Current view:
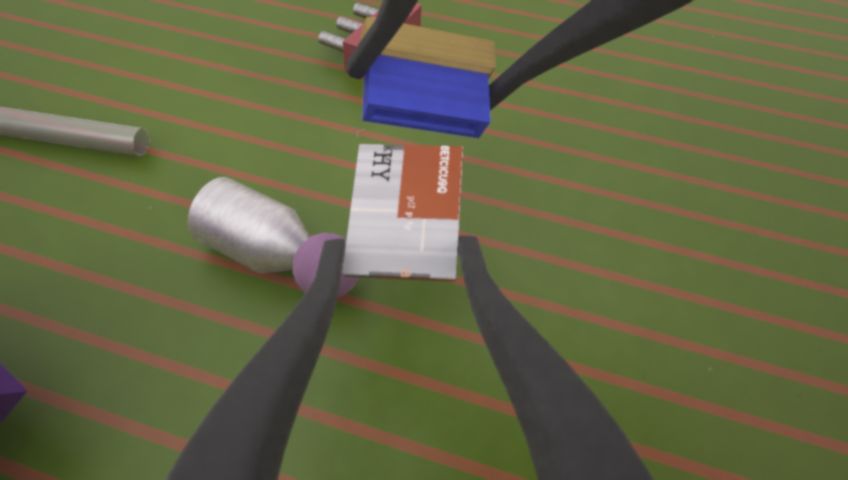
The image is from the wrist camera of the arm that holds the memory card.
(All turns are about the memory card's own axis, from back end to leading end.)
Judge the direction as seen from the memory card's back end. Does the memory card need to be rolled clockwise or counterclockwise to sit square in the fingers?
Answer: Clockwise
